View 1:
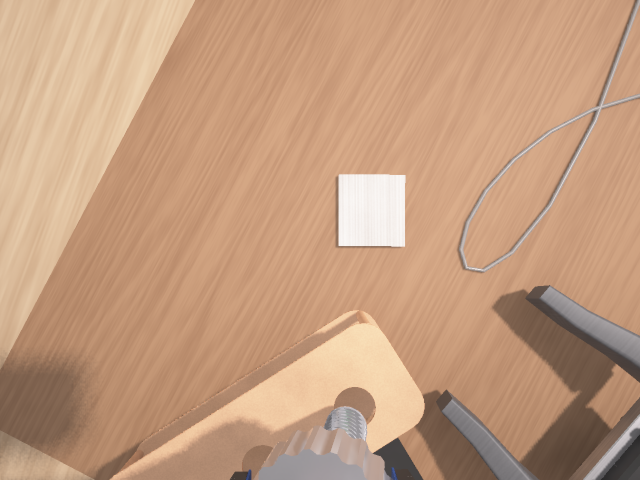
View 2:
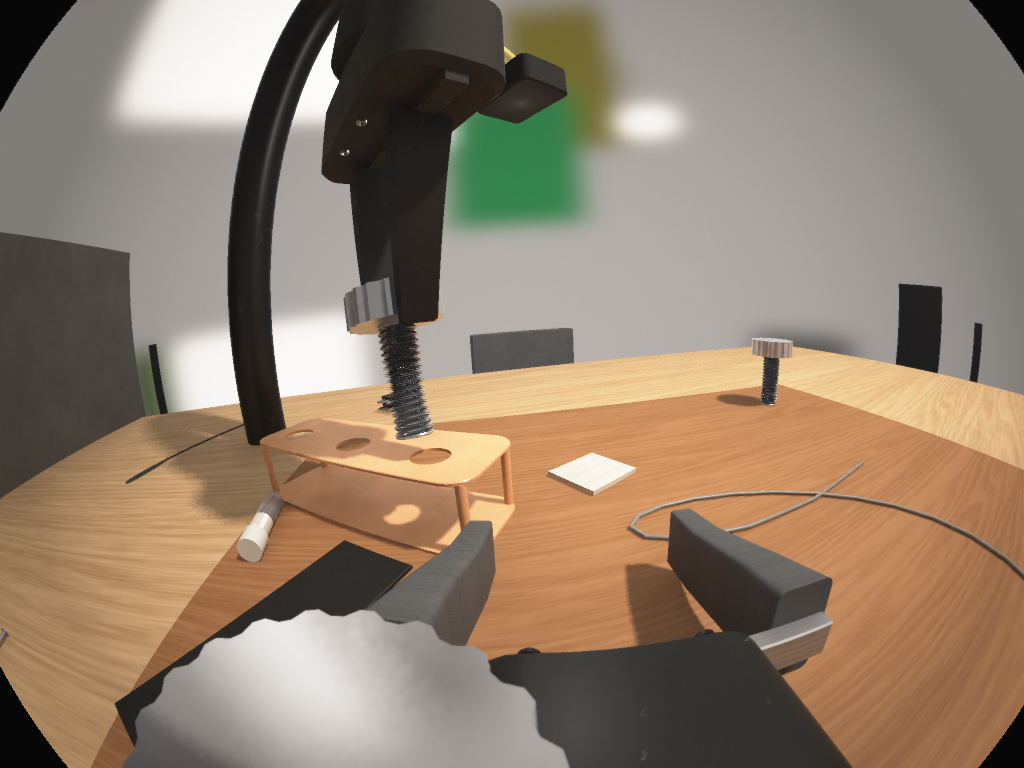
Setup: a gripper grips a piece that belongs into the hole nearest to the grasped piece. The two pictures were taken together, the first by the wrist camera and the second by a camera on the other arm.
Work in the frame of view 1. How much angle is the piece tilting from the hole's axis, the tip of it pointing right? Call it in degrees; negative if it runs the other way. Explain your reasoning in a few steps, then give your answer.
Tip at (346,426)
30 mm back along its center line: (337,459)
If it were straight, that would be at (352,460)
The difference has a component of 14.4 px left
At about 2.51 px/mm, that's 14.4 / 2.51 = 5.7 mm
Its rear end leans asin(5.7 / 30) = 11° that way, so its tip points right
Final answer: 11
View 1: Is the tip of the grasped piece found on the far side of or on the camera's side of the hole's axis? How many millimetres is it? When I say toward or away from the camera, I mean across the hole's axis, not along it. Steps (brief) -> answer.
View 1: tip at (346,426), hole at (354,407)
View 2: tip at (415,435), hole at (430,455)
Let g be the gap along the axis, d the offset away from view 1's camera, and s the offset to the right in view 1
s ≈ -5.4 mm
In view 1 it looks 7.0 mm out along the axis: 0.39 g + 0.92 d + 0.03 s = 7.0
In view 2 it looks 10.6 mm out along the axis: 0.93 g - 0.19 d - 0.31 s = 10.6
Solving: g = 10.3 mm, d = 3.4 mm
Final answer: 3.4 mm to the far side
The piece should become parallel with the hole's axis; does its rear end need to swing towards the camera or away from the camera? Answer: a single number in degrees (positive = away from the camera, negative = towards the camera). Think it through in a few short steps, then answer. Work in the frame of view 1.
Tip at (346,426)
30 mm back along its center line: (337,459)
If it were straight, that would be at (352,460)
The difference has a component of 3.2 px towards the camera
At about 2.5 px/mm, that's 3.2 / 2.5 = 1.3 mm
Its rear end leans asin(1.3 / 30) = 2° that way, so its tip points away from the camera
Final answer: 2
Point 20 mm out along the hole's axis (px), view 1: (358,426)
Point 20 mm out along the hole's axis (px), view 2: (424,416)
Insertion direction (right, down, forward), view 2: [0.05, 0.97, 0.22]
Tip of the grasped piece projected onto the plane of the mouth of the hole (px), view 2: (418,455)
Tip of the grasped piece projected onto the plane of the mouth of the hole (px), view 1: (345,416)
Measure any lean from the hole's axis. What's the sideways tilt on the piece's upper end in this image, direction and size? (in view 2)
Left, 4°
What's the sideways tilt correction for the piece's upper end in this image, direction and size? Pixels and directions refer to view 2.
Right, 4°
